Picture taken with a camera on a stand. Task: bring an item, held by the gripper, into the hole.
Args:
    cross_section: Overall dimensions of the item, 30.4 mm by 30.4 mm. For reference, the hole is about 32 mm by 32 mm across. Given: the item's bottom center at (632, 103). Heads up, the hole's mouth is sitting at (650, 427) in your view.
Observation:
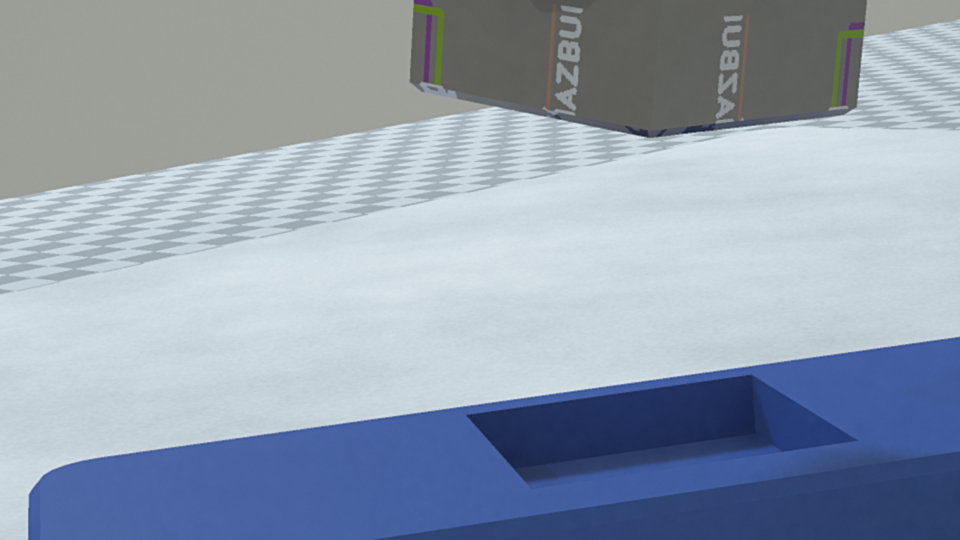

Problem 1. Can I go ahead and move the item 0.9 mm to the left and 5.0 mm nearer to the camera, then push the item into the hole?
No. That move goes the wrong way. Tilt the item's upper end 9 deg to the left and 2 deg further from the camera, pivoting on its bottom. Twist it 34 deg clockwise, as seen from its upper end. Shift the item 0.9 mm to the left and 5.0 mm further from the camera. Then push it straight in.
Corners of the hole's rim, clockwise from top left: (465, 414), (751, 374), (858, 440), (531, 489)
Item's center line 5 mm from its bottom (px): (636, 51)
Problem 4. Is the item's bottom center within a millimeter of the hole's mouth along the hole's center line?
No
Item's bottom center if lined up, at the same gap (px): (623, 99)
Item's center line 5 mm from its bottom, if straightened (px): (628, 51)
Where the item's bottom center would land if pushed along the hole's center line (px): (660, 438)
